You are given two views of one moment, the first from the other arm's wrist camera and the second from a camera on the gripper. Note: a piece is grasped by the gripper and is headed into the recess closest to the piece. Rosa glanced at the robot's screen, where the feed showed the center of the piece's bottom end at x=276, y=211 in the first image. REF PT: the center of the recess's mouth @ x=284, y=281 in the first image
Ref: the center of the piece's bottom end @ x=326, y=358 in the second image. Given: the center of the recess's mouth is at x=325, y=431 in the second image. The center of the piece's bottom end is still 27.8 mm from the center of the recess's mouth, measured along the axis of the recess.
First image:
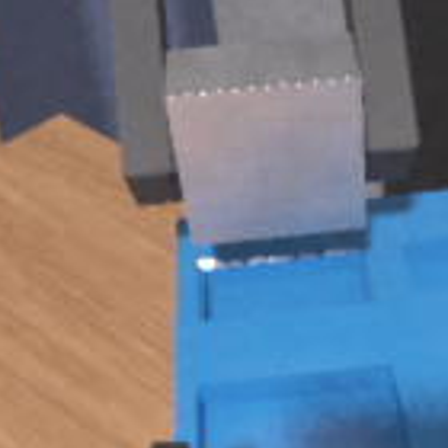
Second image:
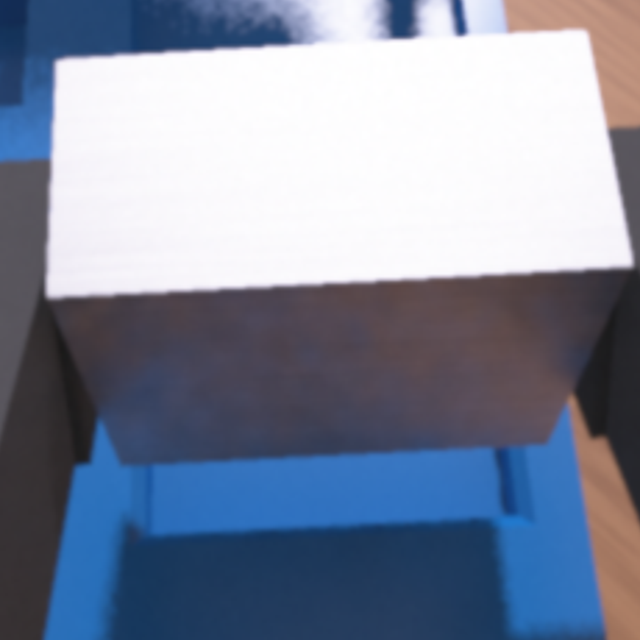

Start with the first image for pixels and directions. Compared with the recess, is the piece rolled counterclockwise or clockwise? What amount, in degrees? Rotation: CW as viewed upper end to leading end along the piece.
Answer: 0 degrees
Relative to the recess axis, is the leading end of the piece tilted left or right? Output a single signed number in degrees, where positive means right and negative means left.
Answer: 0
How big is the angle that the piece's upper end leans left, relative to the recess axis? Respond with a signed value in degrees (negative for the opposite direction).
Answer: 0
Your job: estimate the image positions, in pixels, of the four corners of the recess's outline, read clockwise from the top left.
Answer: x=203, y=264, x=359, y=247, x=369, y=299, x=204, y=316
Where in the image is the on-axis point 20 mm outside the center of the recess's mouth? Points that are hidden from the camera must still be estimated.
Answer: x=278, y=231
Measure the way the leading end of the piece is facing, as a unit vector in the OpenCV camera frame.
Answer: [0.06, 0.71, 0.70]
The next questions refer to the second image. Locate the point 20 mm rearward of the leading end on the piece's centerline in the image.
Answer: x=327, y=290
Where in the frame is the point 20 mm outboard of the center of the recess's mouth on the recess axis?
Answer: x=326, y=380
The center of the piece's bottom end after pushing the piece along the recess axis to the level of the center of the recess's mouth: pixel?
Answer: x=325, y=431
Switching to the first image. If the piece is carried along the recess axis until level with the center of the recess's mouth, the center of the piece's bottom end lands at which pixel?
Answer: x=284, y=281
